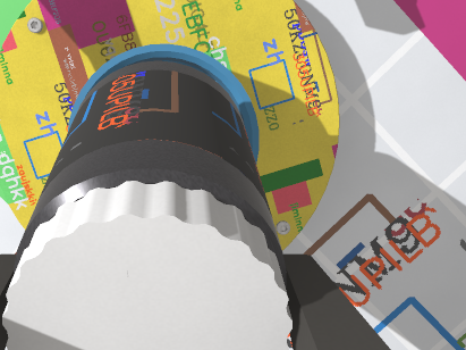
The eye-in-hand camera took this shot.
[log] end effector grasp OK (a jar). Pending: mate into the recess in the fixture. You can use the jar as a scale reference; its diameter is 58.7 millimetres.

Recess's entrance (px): [163, 143]
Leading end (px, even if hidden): [158, 144]
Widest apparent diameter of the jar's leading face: 160 px
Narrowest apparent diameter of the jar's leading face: 146 px
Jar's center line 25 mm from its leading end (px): [156, 178]
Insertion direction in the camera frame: [0.00, -0.17, 0.99]
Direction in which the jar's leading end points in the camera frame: [0.00, -0.49, 0.87]
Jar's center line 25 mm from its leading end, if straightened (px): [156, 151]
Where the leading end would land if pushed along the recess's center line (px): [160, 141]
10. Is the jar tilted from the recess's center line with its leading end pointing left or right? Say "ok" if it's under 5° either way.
ok
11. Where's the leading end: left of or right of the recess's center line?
Left
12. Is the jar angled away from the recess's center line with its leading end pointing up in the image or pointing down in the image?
Up
